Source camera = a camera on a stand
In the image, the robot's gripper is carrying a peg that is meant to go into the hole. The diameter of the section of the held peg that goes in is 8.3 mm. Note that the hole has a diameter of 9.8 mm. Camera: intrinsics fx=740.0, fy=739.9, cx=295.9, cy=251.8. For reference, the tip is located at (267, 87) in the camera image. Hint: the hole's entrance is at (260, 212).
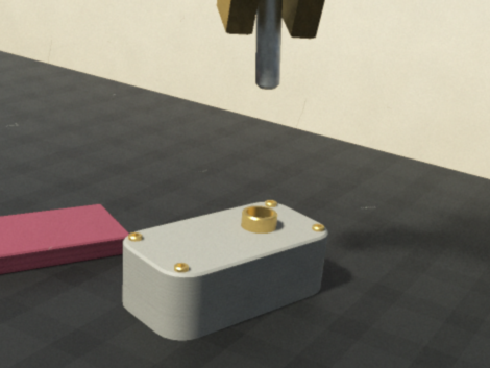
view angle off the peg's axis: 76°
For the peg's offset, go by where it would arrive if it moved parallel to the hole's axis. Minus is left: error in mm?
-1.5 mm
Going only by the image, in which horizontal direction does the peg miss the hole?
Leftward
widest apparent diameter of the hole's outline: 27 px
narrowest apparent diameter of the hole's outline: 10 px
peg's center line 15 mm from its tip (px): (268, 41)
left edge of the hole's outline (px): (246, 210)
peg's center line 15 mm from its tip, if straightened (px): (271, 41)
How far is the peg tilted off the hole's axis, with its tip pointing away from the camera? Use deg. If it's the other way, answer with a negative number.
+1
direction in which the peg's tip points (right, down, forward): [-0.04, 0.89, 0.45]
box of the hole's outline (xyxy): [246, 206, 273, 217]
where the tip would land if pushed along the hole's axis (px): (256, 209)
